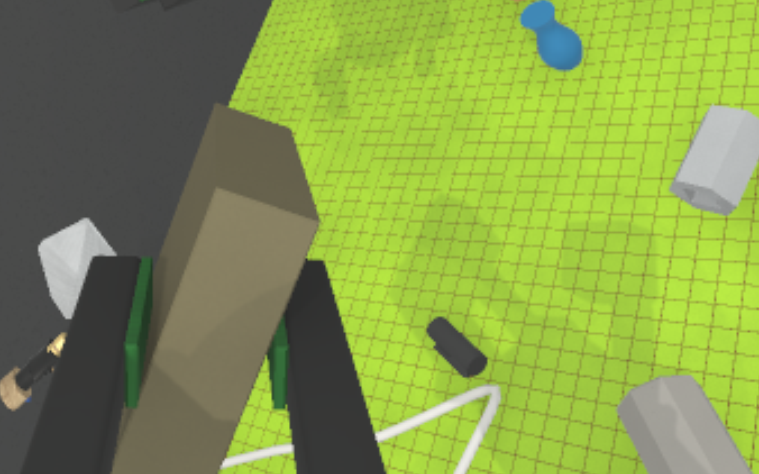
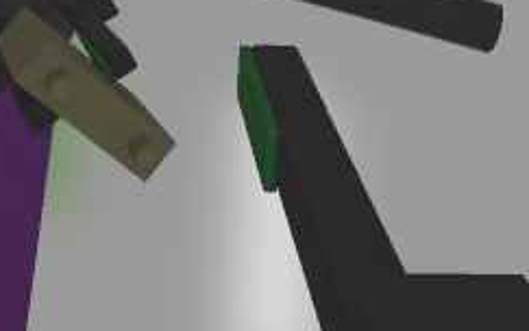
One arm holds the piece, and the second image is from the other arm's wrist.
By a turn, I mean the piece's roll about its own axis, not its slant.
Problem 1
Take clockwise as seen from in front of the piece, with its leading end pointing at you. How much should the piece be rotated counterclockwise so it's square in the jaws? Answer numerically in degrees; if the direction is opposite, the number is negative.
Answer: -18
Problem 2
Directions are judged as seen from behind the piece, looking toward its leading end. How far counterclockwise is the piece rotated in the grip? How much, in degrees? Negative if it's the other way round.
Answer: -18
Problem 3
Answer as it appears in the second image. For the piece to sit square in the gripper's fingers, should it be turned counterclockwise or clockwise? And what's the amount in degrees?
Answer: 18 degrees clockwise
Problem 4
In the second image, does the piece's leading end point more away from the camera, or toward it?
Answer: Toward
